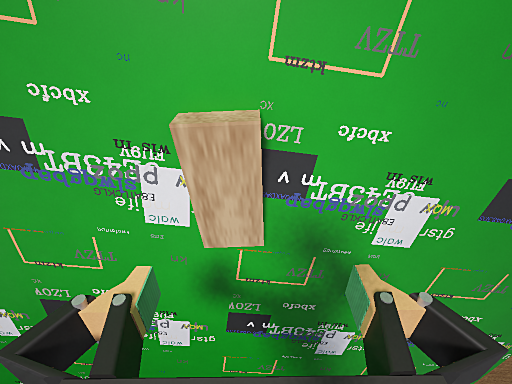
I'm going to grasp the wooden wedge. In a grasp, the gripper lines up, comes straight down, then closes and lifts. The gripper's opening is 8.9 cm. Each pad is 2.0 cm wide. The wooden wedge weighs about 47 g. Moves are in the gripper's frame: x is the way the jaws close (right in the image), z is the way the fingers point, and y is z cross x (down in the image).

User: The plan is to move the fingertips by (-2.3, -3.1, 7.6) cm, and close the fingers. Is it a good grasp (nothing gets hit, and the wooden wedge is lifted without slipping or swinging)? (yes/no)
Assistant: yes

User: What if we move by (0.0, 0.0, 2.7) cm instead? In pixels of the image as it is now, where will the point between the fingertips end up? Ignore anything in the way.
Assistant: (253, 239)

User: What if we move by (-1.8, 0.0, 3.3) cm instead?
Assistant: (222, 232)
